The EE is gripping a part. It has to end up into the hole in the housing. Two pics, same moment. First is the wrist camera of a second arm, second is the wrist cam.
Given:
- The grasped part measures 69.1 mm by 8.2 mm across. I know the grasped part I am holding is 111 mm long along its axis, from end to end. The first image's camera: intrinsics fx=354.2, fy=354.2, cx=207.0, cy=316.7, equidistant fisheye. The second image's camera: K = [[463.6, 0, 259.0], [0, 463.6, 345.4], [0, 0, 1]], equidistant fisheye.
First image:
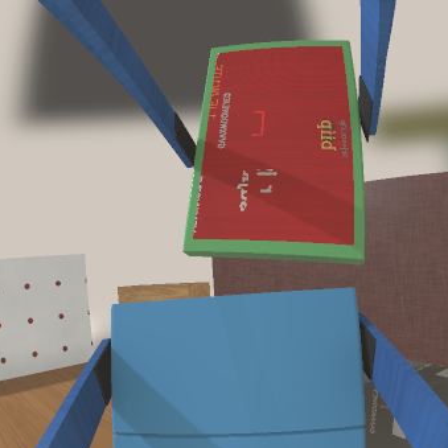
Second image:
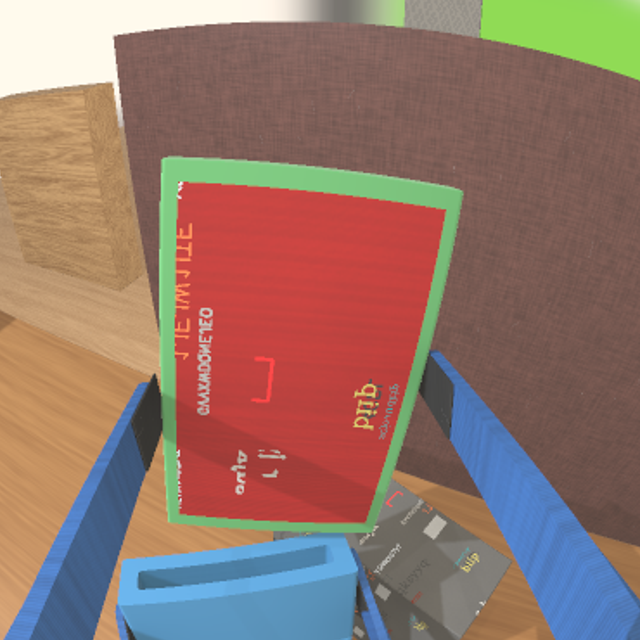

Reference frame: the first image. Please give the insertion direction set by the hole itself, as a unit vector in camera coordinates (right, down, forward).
[0.03, 0.98, -0.18]
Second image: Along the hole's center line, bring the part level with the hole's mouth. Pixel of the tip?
x=275, y=555
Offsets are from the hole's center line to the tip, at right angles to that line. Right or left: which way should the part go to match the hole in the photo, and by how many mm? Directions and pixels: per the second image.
Left, 15 mm
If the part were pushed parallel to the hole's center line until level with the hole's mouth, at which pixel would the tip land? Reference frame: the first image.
x=275, y=302
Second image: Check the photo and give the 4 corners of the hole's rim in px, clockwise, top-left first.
x=138, y=571, x=328, y=544, x=335, y=561, x=136, y=590
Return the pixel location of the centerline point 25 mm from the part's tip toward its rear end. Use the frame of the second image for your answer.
x=279, y=467
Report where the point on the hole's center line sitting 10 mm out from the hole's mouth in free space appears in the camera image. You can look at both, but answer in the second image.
x=231, y=551
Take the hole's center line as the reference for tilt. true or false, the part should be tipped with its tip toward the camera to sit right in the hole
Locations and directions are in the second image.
true
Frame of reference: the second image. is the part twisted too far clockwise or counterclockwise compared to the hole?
clockwise
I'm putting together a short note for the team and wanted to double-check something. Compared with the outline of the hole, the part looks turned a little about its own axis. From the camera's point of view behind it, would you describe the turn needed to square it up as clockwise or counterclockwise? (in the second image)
Counterclockwise
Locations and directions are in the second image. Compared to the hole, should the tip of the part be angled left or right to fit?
Right.
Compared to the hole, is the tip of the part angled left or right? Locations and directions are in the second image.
Left.
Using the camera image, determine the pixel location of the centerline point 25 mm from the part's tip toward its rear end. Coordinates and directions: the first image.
x=275, y=195
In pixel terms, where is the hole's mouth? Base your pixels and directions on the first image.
x=232, y=302
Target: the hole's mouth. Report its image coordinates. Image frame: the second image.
x=234, y=569
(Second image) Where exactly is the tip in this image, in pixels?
x=271, y=521
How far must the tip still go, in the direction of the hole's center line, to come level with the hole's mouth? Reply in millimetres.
17 mm
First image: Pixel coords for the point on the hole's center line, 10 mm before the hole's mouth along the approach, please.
x=231, y=275
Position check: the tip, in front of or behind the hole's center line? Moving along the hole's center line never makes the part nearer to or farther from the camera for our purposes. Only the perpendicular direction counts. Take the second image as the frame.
Behind
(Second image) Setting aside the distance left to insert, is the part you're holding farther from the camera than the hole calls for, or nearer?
Farther
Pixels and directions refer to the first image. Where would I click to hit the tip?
x=271, y=256
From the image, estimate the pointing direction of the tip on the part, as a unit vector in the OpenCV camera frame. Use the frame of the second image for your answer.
[-0.08, 0.89, 0.45]
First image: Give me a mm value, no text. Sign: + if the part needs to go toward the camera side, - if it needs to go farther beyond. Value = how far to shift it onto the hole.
3
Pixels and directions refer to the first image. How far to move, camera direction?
3 mm toward the camera.
